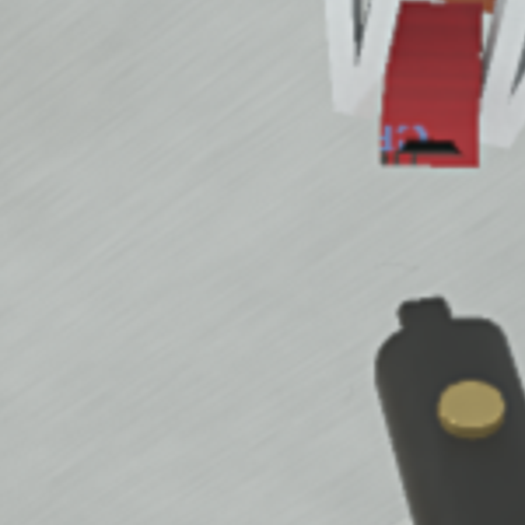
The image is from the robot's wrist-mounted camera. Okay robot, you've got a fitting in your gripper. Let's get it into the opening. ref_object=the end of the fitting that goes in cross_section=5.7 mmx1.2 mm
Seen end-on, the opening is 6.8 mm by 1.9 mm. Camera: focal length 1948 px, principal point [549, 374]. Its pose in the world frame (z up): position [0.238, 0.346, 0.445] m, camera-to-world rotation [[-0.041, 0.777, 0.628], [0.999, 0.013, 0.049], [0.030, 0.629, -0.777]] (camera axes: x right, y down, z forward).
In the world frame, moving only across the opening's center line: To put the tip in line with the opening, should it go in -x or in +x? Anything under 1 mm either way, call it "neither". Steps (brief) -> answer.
Move right ≈ -0.1 mm, along [0.04, 1.00, 0.01]
Move away from the camera ≈ -3.5 mm, along [0.99, -0.04, -0.12]
x: -0.1 × 0.04 + -3.5 × 0.99 = -3.5 mm
So: -x

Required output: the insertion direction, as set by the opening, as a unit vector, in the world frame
[-0.12, 0.02, -0.99]

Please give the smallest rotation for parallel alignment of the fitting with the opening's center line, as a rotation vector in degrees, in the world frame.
[14, 0, -2]

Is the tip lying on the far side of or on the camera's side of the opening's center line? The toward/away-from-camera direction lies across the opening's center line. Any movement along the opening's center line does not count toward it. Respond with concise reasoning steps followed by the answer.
Tip at [422, 301], opening at [429, 147]
Gap along the axis ≈ 21.3 mm
Pushed straight in, it lands at [429, 171]
Its miss has a component of 24.0 px away from the camera
Scale that way ≈ 6.92 px/mm
Offset = 24.0 / 6.92 = 3.5 mm
So: far side
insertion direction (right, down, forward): [-0.01, -0.72, 0.70]
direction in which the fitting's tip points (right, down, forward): [-0.25, -0.70, 0.67]
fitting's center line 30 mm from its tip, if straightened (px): [410, 521]
